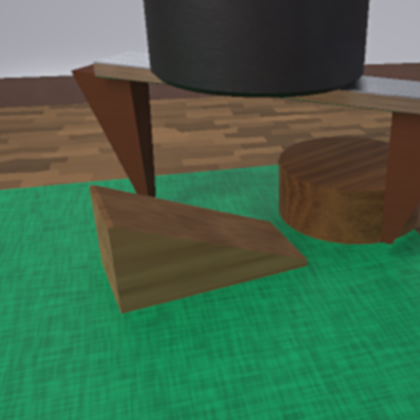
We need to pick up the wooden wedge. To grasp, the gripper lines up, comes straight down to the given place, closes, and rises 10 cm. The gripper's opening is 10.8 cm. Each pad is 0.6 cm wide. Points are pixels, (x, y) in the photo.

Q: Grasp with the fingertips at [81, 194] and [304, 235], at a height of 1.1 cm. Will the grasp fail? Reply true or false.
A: true
